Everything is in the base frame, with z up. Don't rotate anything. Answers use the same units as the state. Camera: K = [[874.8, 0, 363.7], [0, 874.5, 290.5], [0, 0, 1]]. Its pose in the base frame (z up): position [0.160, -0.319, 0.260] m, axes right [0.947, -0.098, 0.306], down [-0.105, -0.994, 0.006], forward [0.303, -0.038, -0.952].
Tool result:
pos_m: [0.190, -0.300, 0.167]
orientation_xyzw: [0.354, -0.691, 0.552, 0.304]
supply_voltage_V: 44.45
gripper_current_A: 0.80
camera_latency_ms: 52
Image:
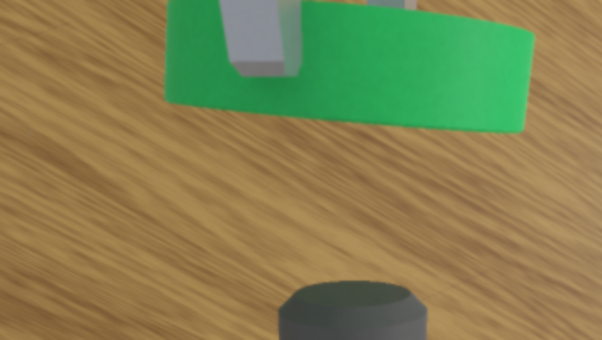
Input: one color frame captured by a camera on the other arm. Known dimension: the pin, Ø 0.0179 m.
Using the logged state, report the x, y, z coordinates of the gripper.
[0.190, -0.300, 0.167]
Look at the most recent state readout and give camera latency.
52 ms
